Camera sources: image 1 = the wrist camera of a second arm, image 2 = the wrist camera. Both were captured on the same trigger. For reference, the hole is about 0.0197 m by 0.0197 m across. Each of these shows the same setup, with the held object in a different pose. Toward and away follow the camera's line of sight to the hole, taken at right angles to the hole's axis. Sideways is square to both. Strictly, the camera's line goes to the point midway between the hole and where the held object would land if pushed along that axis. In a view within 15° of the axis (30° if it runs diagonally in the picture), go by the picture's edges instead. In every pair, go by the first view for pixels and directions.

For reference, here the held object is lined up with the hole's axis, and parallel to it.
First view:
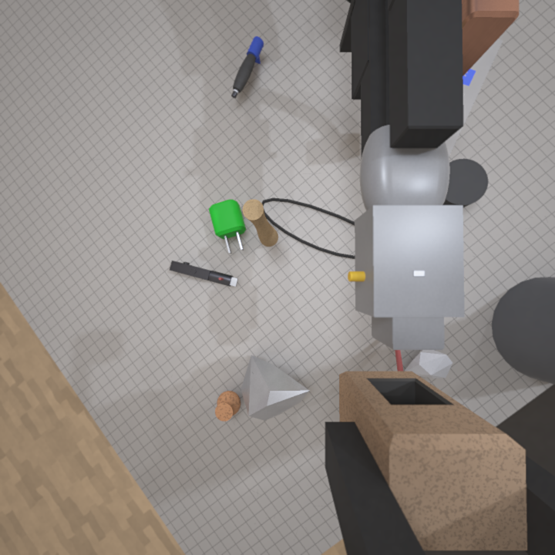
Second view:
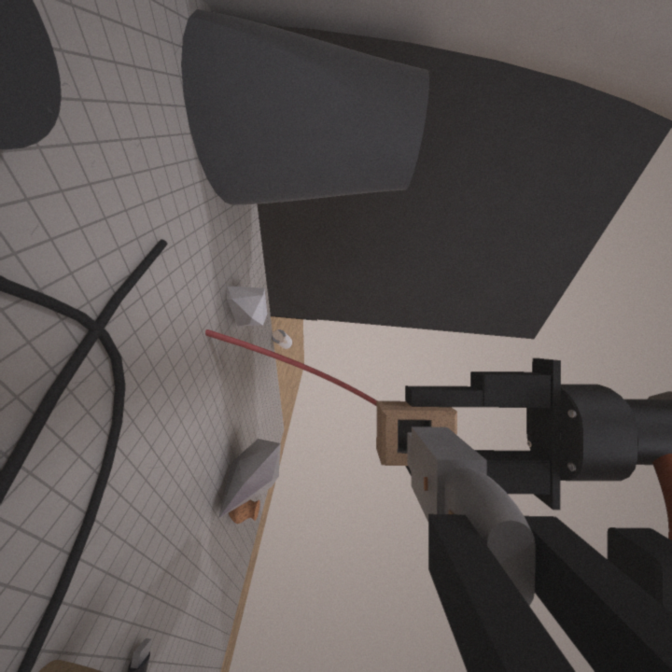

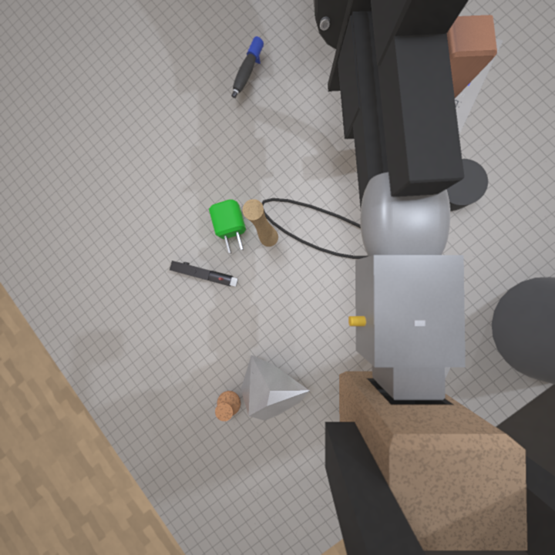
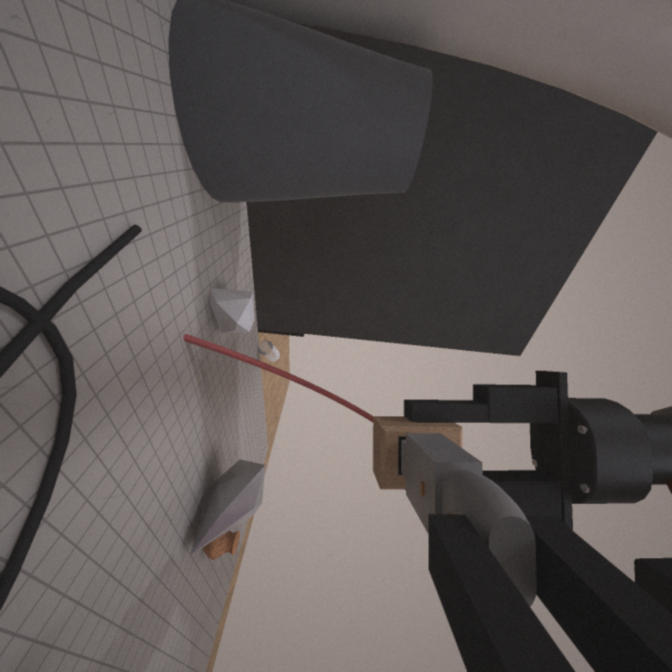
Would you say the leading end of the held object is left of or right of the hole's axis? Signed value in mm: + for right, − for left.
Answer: 0.1

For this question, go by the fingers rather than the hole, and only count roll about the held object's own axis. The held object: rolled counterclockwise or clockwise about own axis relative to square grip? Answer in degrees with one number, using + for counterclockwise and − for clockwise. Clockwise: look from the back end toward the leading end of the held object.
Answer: -1

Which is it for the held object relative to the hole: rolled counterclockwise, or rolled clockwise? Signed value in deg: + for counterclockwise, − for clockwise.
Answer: 0

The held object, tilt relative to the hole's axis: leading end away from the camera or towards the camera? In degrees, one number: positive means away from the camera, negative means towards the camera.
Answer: 0

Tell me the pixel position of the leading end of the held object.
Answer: x=405, y=388
